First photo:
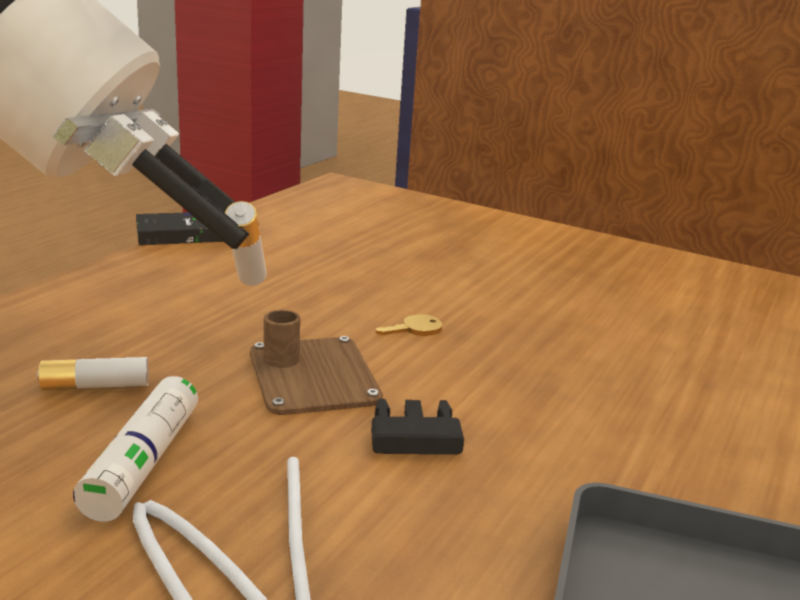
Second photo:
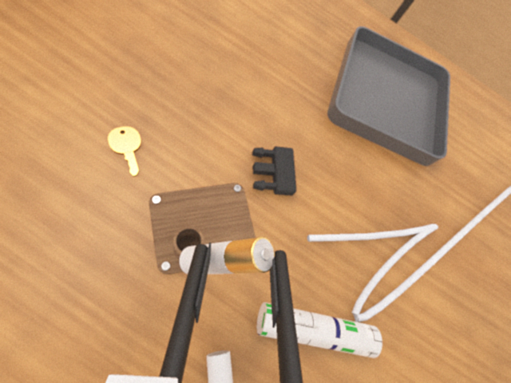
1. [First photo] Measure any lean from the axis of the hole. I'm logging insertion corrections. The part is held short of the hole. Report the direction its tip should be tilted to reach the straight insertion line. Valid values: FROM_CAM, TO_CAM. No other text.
TO_CAM
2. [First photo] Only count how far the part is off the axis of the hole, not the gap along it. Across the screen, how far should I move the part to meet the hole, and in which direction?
15.1 mm to the right
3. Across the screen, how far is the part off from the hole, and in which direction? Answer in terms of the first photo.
15.1 mm to the left
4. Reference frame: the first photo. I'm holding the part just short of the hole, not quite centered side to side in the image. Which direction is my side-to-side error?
Leftward.
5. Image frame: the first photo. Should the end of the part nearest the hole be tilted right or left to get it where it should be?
left
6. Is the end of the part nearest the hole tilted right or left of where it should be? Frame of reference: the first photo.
right
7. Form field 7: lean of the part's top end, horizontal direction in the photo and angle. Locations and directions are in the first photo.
Left, 5°
